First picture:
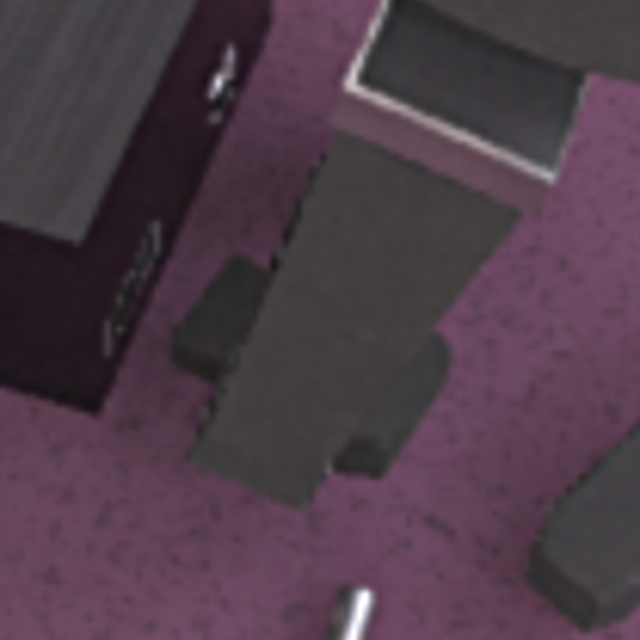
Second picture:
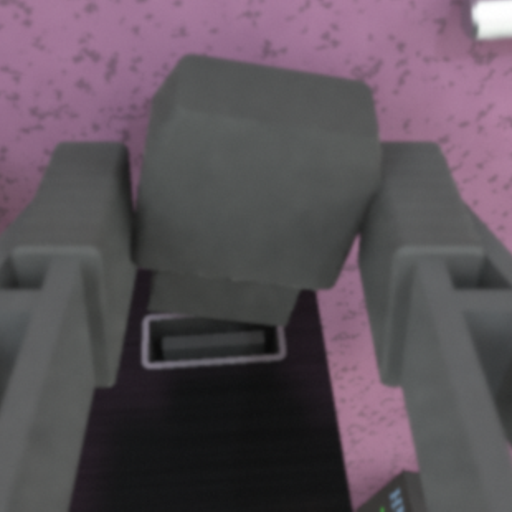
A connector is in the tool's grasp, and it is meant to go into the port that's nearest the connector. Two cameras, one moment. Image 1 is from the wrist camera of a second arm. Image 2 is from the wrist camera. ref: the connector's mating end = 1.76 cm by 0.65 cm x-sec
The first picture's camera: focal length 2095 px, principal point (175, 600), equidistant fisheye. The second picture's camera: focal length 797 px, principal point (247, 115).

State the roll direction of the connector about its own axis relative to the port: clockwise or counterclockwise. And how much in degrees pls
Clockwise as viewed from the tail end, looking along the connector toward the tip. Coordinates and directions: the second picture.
clockwise, 4.3°

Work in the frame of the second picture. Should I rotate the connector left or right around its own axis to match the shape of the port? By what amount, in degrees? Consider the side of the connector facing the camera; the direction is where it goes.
right, 4.3°

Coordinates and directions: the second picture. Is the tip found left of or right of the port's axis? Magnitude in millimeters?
right, 0.9 mm

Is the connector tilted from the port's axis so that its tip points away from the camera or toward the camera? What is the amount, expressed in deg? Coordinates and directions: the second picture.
away, 1.1°

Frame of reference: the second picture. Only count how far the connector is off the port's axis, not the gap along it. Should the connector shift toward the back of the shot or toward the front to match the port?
Toward the back

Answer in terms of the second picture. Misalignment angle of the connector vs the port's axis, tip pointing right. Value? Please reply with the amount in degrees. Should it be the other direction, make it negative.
-11.5

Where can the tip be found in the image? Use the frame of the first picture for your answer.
(201, 307)

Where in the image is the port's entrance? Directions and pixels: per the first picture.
(132, 287)

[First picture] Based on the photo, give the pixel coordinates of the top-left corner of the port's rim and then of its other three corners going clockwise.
(153, 225), (154, 252), (111, 349), (108, 323)

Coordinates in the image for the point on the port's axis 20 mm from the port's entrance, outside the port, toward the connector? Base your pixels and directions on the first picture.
(264, 325)

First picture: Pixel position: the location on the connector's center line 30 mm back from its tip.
(387, 398)

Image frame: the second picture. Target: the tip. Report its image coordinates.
(218, 298)

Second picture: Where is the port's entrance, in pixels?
(213, 336)

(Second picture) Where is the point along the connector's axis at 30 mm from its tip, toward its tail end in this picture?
(268, 129)

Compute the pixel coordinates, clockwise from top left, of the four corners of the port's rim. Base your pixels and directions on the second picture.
(148, 319), (275, 311), (280, 354), (147, 363)

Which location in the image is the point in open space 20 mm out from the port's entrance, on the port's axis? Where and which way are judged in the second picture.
(208, 243)

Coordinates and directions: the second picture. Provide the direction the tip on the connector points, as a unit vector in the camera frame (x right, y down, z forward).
[-0.20, 0.73, 0.65]

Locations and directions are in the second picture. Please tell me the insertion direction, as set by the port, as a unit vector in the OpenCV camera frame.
[0.00, 0.75, 0.66]

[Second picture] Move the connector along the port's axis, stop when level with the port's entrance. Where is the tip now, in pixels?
(220, 345)

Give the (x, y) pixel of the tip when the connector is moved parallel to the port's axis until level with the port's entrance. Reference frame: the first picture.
(129, 286)

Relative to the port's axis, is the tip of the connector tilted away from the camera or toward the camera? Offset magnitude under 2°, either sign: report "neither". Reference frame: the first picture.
away

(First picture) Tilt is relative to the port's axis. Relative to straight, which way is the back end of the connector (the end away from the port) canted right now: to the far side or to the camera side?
Camera side
